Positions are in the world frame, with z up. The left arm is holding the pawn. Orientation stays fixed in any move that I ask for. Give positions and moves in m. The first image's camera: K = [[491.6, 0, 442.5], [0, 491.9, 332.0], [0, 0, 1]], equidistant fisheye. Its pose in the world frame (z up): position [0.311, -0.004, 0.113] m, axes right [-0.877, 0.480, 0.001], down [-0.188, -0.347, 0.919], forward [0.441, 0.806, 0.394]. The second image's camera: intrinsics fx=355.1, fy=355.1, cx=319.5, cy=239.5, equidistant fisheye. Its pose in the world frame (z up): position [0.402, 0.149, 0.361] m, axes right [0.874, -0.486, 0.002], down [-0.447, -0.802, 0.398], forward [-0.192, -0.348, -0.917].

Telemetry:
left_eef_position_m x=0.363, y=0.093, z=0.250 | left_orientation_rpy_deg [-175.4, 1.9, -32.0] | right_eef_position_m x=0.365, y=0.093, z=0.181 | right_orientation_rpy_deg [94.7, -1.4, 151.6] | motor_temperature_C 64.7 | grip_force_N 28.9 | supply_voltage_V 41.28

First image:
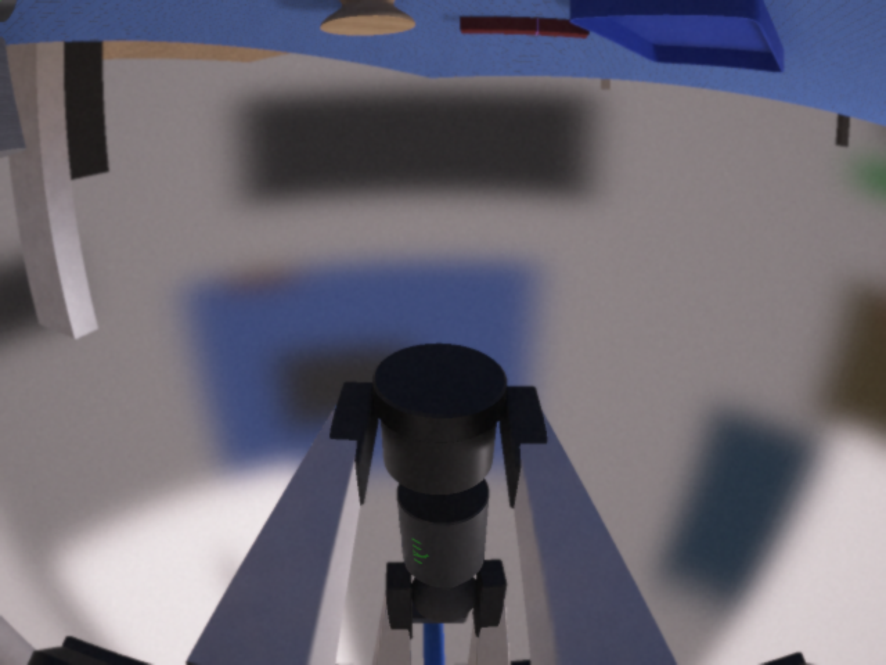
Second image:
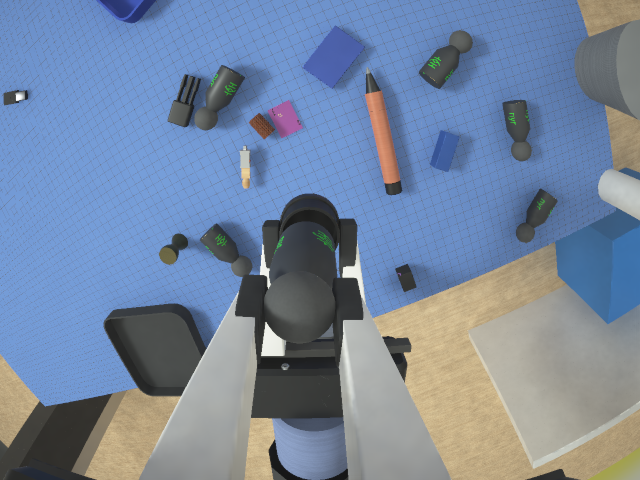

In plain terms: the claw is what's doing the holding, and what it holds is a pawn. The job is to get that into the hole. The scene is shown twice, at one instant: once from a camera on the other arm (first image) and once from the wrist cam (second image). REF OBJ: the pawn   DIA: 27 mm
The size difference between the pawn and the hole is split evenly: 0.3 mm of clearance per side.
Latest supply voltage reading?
41.28 V

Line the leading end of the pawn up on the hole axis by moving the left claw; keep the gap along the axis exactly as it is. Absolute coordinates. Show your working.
Now at x=0.363, y=0.093, z=0.250
Move by x=0.002, y=0.001, z=0.000
x: 0.363 + 0.002 = 0.365
y: 0.093 + 0.001 = 0.094
z: 0.250 + 0.000 = 0.250
So: x=0.365, y=0.094, z=0.250

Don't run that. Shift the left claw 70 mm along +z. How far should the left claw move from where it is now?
x=0.000, y=0.000, z=0.070
